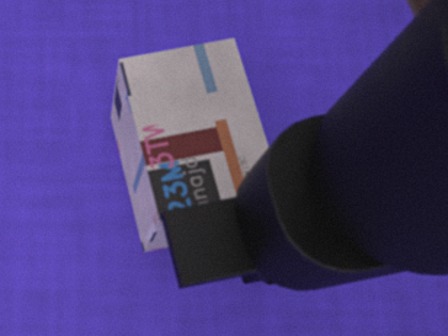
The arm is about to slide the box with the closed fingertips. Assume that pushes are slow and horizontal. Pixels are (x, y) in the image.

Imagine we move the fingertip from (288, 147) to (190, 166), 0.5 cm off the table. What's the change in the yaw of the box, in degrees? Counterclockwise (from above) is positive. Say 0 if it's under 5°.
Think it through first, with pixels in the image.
In the image, it goes mostly left.
The center of mass is at (186, 151). Projected to the push's height, it's at (177, 168).
The push's line passes through the center of mass.
Pushing left, through the center of mass, slides it with almost no turn.
Answer: 0
